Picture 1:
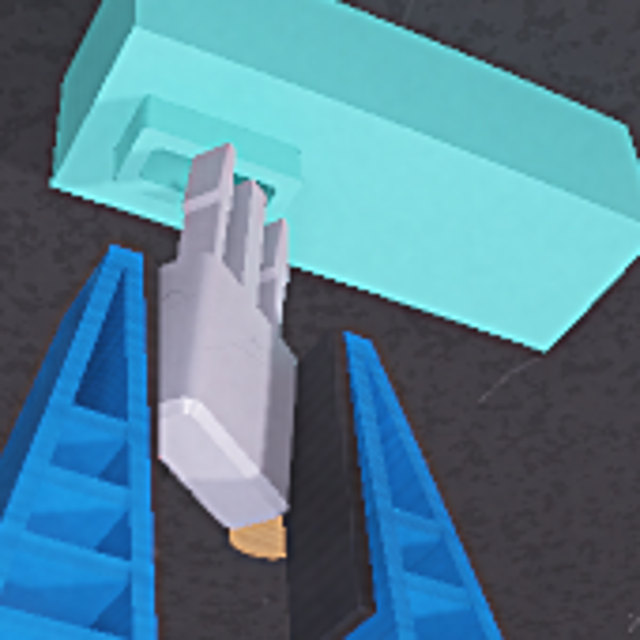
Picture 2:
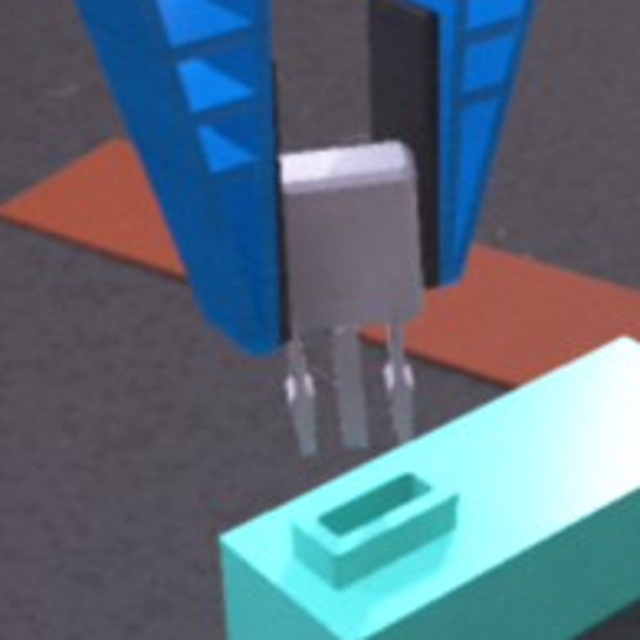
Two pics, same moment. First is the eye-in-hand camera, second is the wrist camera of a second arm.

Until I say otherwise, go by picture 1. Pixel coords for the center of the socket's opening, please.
(208, 182)
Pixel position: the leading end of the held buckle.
(241, 192)
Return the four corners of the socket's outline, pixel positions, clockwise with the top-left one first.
(154, 145), (279, 188), (258, 218), (136, 177)
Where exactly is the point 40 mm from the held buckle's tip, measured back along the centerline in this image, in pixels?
(211, 459)
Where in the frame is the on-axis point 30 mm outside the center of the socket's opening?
(208, 368)
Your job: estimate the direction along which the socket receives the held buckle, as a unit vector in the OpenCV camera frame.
[0.02, -0.76, 0.65]
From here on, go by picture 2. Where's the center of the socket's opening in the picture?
(375, 503)
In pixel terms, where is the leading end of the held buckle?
(355, 437)
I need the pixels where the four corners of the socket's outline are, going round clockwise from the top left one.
(312, 518), (409, 469), (436, 489), (339, 539)
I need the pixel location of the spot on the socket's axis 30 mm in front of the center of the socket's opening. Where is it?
(374, 311)
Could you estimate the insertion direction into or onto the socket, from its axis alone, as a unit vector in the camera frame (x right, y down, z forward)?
[0.03, 0.78, 0.63]
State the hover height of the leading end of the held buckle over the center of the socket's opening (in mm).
7.0 mm
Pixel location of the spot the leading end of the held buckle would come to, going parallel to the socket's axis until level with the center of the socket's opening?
(355, 478)
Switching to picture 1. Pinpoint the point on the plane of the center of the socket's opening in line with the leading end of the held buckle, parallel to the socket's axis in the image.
(240, 153)
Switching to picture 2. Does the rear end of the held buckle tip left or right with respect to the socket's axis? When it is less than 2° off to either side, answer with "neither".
left
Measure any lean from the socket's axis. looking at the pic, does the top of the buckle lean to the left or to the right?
left
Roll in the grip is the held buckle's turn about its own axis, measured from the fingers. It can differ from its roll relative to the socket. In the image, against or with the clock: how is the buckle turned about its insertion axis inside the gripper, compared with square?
with the clock
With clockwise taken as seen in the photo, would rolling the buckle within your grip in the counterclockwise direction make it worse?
No
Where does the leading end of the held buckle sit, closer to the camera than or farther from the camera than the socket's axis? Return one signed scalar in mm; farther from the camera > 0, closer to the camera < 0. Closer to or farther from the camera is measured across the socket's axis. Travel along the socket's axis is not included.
+5.7
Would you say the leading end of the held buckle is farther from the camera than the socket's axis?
yes
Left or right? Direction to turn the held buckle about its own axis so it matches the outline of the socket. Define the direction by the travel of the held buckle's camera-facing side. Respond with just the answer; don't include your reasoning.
right
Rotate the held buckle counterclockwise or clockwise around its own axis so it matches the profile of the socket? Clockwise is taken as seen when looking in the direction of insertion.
counterclockwise
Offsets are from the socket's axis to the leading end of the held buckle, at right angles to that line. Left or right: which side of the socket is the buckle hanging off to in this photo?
left
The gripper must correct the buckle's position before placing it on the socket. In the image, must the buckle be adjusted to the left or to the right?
To the right
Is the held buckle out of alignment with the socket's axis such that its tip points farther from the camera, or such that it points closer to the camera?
farther
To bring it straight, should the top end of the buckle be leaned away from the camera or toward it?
Lean it 4 degrees away from the camera.
